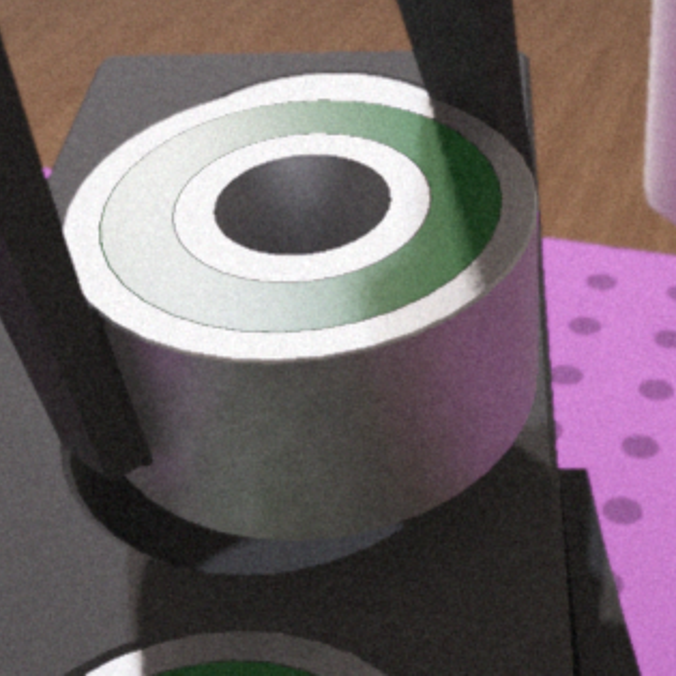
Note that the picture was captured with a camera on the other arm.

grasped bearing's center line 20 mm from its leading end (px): [304, 214]
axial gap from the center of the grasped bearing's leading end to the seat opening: 11.1 mm
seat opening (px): [275, 407]
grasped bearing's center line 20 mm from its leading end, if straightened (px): [305, 215]

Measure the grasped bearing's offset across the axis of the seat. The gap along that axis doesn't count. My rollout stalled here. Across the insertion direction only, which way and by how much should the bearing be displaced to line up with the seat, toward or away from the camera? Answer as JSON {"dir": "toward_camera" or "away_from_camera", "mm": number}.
{"dir": "away_from_camera", "mm": 7.6}
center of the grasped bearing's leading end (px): [322, 371]
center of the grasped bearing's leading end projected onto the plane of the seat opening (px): [330, 448]
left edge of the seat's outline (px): [68, 438]

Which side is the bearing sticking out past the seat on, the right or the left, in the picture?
right

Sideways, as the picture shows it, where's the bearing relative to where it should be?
Too far right
